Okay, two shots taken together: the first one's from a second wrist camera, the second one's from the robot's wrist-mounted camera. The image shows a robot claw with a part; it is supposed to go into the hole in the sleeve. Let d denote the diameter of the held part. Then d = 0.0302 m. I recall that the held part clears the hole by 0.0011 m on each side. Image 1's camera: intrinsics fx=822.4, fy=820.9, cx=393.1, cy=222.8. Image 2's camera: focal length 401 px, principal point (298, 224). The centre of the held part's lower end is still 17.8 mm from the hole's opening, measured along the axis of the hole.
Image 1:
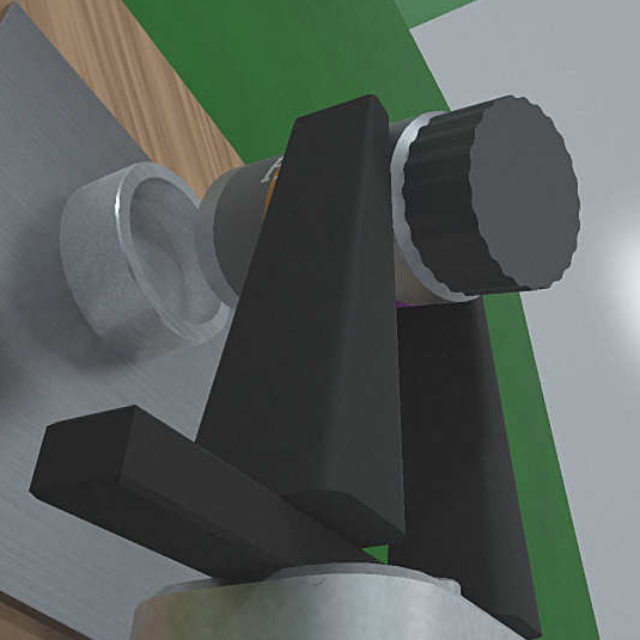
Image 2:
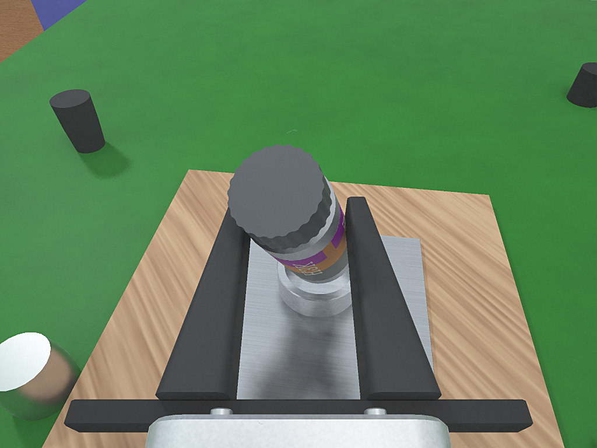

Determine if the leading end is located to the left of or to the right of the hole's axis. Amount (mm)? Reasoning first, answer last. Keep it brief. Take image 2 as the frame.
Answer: Leading end at (320, 249), hole at (318, 265)
Gap along the axis ≈ 17.8 mm
Pushed straight in, it lands at (319, 274)
Its miss has a component of 1.0 px to the right
Scale that way ≈ 2.15 px/mm
Offset = 1.0 / 2.15 = 0.5 mm
Final answer: right, 0.5 mm
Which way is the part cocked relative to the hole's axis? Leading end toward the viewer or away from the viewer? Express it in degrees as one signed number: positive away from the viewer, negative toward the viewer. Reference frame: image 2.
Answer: +26
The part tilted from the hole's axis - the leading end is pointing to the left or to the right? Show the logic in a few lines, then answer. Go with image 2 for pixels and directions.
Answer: Leading end at (320, 249)
50 mm back along its center line: (288, 208)
If it were straight, that would be at (326, 153)
The difference has a component of 33.4 px to the left
At about 3.05 px/mm, that's 33.4 / 3.05 = 11.0 mm
Its back end leans asin(11.0 / 50) = 13° that way, so its leading end points to the right
Final answer: right
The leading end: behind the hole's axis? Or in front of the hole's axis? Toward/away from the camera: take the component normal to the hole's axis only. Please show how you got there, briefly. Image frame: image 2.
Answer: Image 2: leading end at (320, 249), hole at (318, 265)
Image 1: leading end at (253, 242), hole at (179, 249)
Let g be the gap along the axis, d the offset away from image 2's camera, and s the offset to the right in image 2
s ≈ 0.5 mm
In image 2 it looks 6.8 mm out along the axis: 0.63 g + 0.78 d = 6.8
In image 1 it looks 13.7 mm out along the axis: 0.88 g + 0.37 d + 0.3 s = 13.7
Solving: g = 17.8 mm, d = -5.6 mm
Final answer: in front
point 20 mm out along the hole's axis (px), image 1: (263, 217)
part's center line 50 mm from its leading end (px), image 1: (450, 206)
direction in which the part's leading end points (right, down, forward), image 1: [-0.73, 0.13, 0.67]
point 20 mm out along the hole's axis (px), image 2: (320, 236)
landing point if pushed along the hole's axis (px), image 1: (178, 271)
